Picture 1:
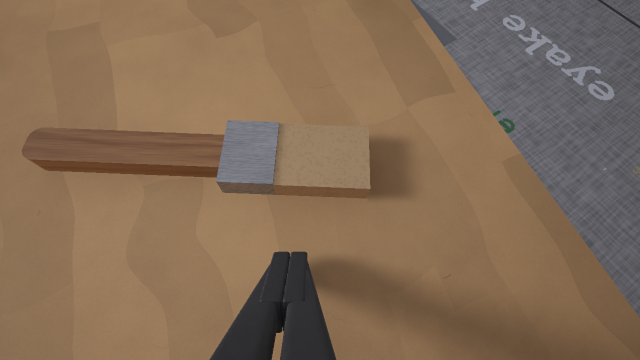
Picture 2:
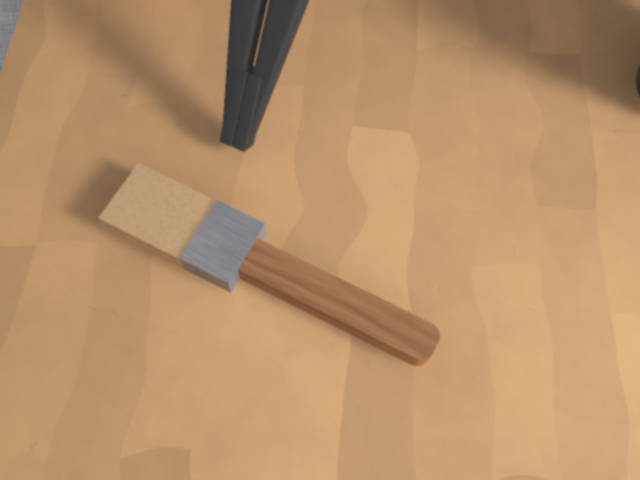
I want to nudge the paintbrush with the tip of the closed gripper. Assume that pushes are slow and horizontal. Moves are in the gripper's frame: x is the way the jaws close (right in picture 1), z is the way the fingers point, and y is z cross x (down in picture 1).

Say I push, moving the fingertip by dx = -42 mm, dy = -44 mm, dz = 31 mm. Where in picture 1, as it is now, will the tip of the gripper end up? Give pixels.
[209, 154]

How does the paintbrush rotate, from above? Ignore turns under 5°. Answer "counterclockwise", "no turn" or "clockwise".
no turn
